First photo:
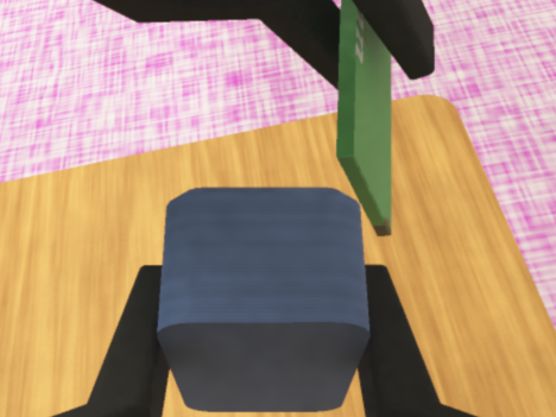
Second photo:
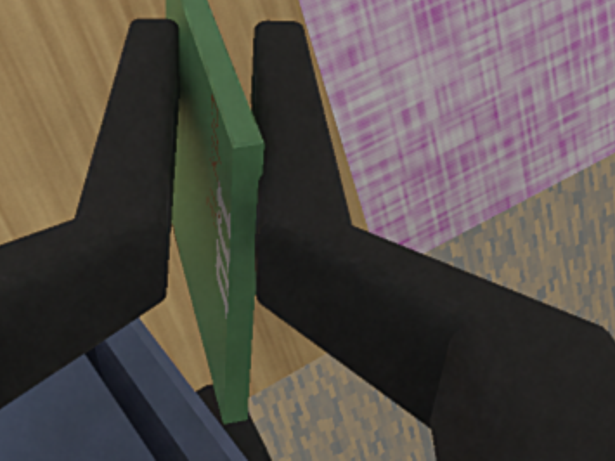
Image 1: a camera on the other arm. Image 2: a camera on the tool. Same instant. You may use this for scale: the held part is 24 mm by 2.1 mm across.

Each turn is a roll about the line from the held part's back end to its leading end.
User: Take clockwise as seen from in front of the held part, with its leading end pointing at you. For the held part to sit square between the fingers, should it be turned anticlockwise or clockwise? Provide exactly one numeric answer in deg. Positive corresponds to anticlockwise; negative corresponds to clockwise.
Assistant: 13.8
